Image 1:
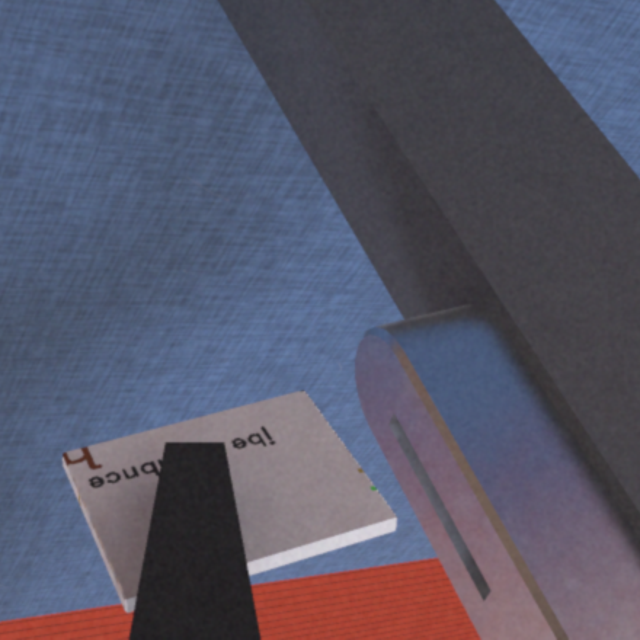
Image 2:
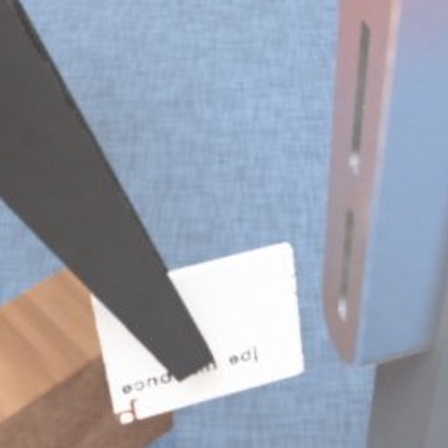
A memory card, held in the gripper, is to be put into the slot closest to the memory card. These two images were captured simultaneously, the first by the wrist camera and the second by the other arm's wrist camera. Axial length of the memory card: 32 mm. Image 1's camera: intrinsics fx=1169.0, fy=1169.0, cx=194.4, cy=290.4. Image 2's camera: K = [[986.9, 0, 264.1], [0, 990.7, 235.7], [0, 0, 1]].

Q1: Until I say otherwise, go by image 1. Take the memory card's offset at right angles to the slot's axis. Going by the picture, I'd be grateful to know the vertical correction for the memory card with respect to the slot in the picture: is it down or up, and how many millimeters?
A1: Down, 8.1 mm

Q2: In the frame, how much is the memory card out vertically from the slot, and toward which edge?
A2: 8.1 mm, toward the top edge

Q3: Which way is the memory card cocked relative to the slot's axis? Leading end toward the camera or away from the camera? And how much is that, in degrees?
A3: 0°

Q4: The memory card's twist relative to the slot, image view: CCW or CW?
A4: CCW

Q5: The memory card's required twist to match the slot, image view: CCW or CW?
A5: CW

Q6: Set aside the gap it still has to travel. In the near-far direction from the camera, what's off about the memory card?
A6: It's too far from the camera.

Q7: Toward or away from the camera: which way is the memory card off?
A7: Away from the camera

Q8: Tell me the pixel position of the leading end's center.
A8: [348, 455]

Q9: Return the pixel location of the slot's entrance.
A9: [436, 502]

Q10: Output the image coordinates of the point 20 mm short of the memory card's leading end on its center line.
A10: [191, 499]

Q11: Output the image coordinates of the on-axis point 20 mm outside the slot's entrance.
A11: [282, 548]

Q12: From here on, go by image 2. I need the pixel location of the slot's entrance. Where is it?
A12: [345, 265]

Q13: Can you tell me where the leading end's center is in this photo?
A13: [295, 309]

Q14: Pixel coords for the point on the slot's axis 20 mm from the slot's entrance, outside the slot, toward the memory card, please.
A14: [226, 296]

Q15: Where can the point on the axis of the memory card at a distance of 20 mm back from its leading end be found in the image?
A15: [178, 340]

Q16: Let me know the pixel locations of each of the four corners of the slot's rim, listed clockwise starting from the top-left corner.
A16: [347, 203], [354, 215], [344, 322], [338, 310]

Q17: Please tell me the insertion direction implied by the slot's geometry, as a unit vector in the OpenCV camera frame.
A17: [0.95, -0.23, 0.23]

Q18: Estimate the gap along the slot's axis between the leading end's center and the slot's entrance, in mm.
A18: 8.0 mm

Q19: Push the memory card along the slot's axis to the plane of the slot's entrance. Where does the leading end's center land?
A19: [340, 297]

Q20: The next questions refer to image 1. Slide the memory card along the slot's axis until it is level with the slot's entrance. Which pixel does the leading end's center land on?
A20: [406, 439]
